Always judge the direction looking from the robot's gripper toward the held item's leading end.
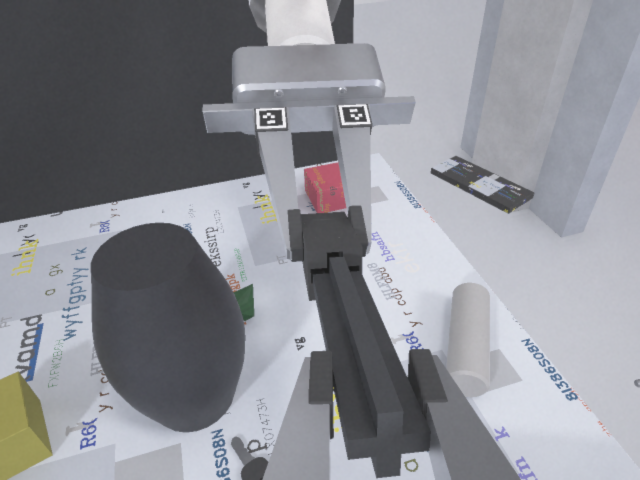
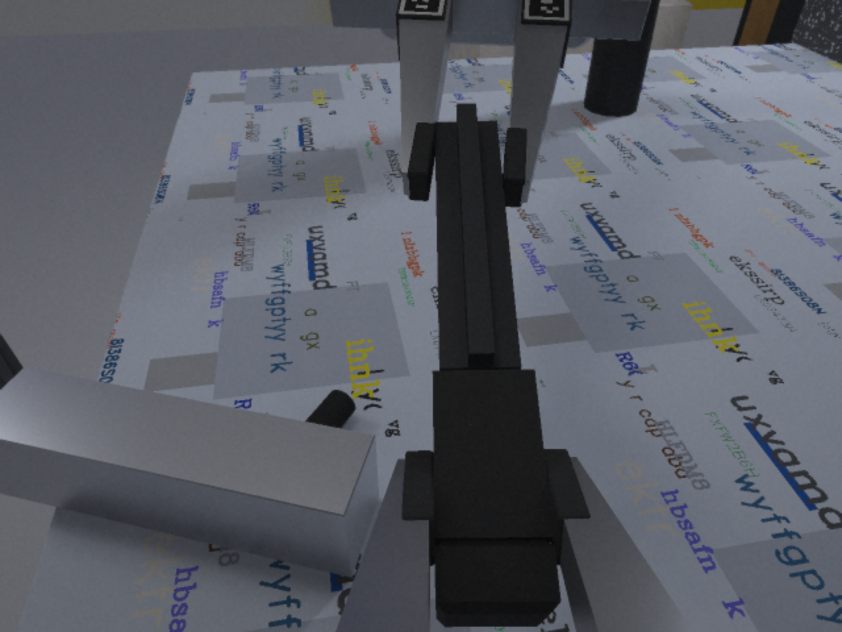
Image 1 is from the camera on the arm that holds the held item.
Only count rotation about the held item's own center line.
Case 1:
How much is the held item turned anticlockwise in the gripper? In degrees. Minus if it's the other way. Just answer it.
0
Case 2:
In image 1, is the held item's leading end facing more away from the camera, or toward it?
away
